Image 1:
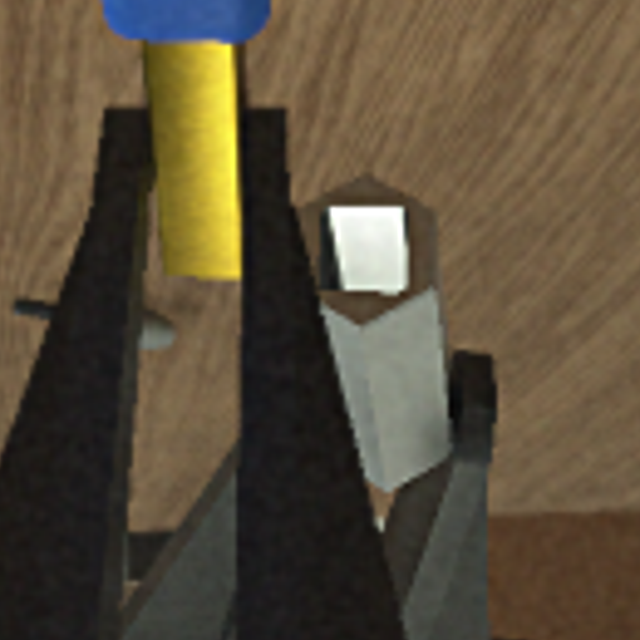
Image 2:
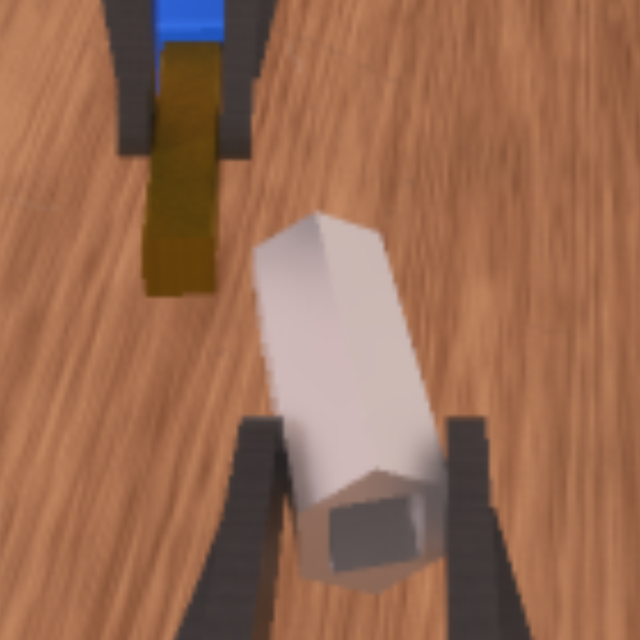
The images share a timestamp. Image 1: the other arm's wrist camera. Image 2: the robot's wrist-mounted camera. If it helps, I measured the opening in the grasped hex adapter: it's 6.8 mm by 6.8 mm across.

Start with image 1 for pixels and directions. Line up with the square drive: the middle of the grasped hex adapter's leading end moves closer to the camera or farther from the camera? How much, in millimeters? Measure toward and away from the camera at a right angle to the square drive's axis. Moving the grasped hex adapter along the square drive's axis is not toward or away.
farther, 1 mm

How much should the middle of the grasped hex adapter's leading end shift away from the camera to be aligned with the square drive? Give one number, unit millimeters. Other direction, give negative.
1

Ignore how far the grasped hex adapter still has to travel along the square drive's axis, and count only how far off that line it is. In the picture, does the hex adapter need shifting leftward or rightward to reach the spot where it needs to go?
It needs shifting leftward.

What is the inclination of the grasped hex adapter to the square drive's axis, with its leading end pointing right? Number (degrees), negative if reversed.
-6.2

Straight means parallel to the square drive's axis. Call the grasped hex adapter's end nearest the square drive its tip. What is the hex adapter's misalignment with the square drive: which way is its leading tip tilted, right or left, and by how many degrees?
Left, 6.2 degrees

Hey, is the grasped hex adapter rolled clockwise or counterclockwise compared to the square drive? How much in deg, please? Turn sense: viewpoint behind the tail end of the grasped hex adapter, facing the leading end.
counterclockwise, 1.7°

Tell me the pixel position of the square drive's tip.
[206, 236]

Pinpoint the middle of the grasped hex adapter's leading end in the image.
[363, 248]

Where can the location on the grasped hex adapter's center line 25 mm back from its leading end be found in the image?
[385, 391]

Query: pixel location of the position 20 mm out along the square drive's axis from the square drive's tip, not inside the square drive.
[213, 355]

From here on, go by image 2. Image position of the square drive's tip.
[179, 267]

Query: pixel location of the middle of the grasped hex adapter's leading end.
[317, 267]

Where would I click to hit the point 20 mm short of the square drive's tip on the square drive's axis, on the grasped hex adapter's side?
[167, 437]

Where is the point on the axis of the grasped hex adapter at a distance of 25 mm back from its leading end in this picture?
[365, 484]

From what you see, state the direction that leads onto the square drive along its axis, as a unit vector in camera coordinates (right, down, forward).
[-0.11, -0.47, 0.88]

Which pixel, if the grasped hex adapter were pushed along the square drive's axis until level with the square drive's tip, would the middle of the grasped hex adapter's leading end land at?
[317, 262]

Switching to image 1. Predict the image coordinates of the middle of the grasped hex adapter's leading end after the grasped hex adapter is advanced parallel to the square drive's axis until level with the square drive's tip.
[363, 243]
